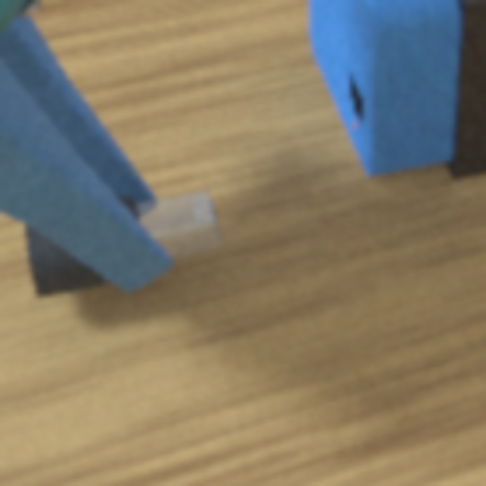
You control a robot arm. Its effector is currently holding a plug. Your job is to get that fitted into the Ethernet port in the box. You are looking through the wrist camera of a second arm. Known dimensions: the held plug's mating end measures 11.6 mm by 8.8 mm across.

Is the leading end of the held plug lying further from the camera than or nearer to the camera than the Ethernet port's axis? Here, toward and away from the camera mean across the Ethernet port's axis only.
nearer
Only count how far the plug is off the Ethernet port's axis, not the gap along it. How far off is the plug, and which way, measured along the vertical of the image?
20.8 mm toward the bottom
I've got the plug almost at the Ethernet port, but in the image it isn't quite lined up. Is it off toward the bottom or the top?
bottom
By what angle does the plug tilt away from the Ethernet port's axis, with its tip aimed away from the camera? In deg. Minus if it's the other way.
-2
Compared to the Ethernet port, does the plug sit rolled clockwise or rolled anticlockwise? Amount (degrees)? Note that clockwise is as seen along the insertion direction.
Unclear from this view: somewhere between 16° clockwise and 13° anticlockwise. I'd look again from closer, or from another side.
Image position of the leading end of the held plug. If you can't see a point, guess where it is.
(215, 218)
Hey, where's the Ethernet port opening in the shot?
(355, 96)
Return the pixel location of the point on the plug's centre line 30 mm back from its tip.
(65, 251)
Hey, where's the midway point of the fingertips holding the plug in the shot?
(144, 245)
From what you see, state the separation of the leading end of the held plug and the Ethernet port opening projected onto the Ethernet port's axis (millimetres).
38.4 mm
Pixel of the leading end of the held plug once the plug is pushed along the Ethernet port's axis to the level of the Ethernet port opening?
(391, 183)
